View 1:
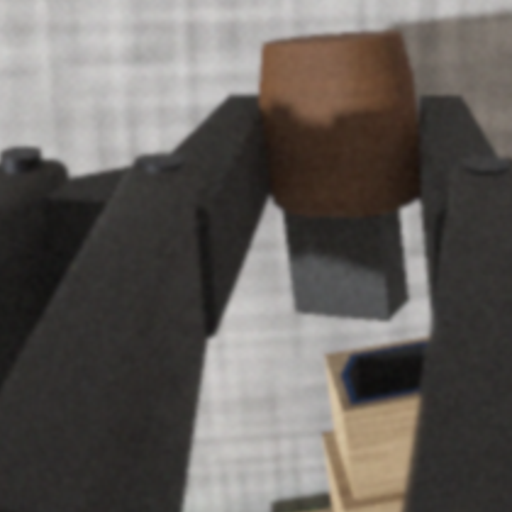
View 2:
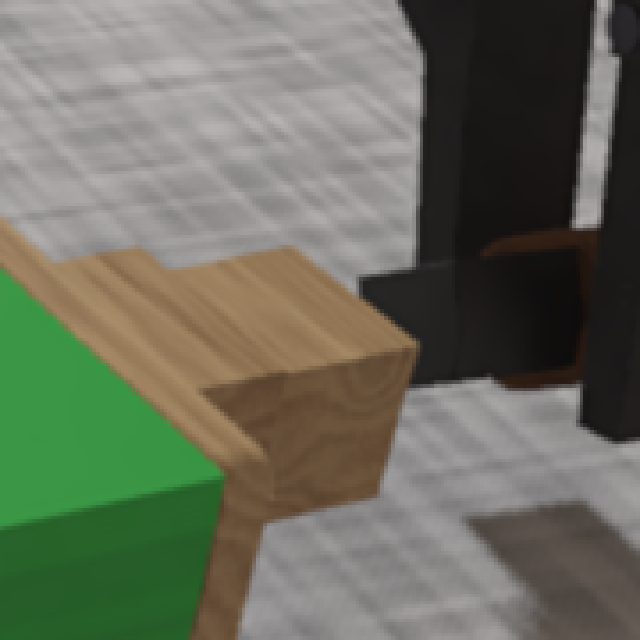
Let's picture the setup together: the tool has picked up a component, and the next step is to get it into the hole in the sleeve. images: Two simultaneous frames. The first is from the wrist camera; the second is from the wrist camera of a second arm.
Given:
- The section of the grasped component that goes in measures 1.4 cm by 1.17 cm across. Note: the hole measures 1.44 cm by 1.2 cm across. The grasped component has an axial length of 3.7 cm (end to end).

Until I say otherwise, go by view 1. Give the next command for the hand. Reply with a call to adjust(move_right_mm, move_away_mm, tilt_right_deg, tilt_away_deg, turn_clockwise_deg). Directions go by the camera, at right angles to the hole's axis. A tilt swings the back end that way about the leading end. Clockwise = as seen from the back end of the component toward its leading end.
adjust(4.4, 0.2, 0, -5, -35)
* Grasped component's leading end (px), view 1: [359, 302]
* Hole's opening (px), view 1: [398, 370]
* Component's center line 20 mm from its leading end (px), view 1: [344, 164]
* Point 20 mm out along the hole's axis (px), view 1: [386, 246]
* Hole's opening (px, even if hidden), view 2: [334, 369]
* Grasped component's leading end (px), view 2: [409, 328]
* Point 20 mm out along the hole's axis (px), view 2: [508, 331]
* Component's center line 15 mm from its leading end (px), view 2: [532, 312]
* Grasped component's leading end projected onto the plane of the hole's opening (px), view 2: [305, 350]
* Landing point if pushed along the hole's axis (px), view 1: [367, 373]
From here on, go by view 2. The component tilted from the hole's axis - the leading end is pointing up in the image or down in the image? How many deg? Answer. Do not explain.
Up, 4°
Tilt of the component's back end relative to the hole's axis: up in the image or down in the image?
Down
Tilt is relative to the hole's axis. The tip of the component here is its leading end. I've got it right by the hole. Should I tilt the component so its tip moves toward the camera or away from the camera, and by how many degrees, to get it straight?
Tip away from the camera, 3°
